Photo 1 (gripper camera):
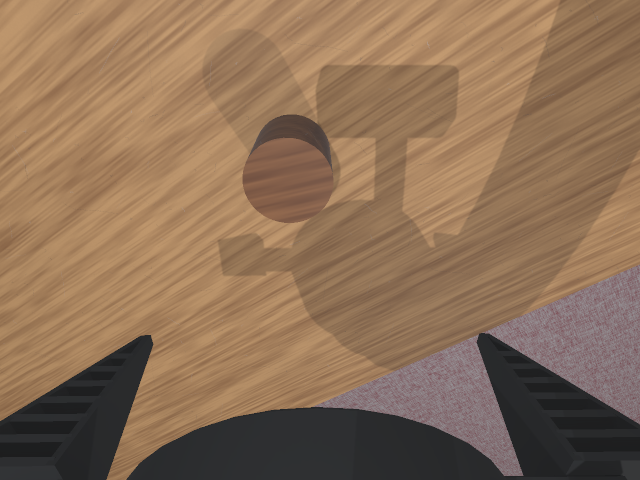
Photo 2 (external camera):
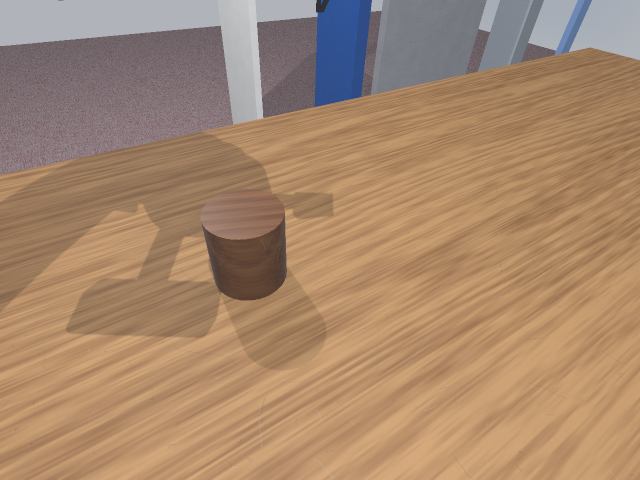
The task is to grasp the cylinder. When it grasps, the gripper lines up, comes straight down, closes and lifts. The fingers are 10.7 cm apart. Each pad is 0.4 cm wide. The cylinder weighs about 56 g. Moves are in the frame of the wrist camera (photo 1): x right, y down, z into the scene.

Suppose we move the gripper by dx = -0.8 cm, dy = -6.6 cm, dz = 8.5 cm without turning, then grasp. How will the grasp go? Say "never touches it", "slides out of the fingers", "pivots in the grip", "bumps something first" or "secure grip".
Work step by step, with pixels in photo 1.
Open fingertips: [205, 178] and [400, 178]
Their height above the table: 4.5 cm
Way in: clear.
The fingers overlap it by 0.7 cm from their tips.
Width at the pads: 4.7 cm
Once gripped, the pads press on it head-on.
Weight: about 56 g
Center of mass: [290, 166], 0.0 cm horizontally from the middle of where it's gripped
The pads can hold that.
Answer: secure grip

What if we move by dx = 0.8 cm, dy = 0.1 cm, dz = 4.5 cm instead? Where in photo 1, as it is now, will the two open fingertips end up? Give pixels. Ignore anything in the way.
[213, 315] and [453, 314]

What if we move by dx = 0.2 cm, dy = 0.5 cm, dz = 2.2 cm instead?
[181, 337] and [460, 336]
